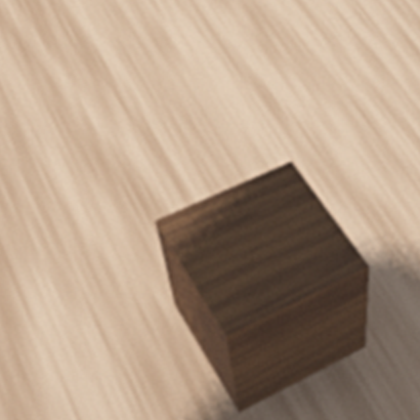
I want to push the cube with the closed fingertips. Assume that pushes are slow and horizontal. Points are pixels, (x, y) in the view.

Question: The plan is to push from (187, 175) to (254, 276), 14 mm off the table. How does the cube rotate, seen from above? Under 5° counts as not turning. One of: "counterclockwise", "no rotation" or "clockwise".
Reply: no rotation
